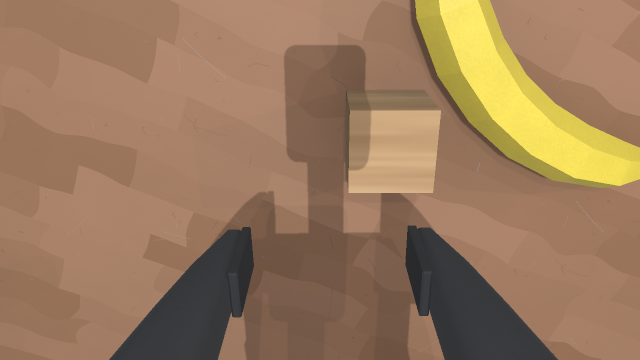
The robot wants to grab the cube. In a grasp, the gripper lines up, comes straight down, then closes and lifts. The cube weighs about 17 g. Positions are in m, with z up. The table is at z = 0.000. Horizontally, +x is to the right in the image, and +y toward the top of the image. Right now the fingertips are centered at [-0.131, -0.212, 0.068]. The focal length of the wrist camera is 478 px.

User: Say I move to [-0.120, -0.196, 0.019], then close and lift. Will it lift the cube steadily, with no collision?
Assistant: No

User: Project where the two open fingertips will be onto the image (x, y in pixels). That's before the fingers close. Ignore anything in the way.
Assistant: [296, 141] and [416, 140]

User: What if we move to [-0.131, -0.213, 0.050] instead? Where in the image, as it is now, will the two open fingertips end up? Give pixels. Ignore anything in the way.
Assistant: [260, 222] and [397, 220]

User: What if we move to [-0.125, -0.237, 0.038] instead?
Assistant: [283, 263] and [404, 262]

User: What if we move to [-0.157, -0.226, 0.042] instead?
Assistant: [191, 243] and [318, 241]
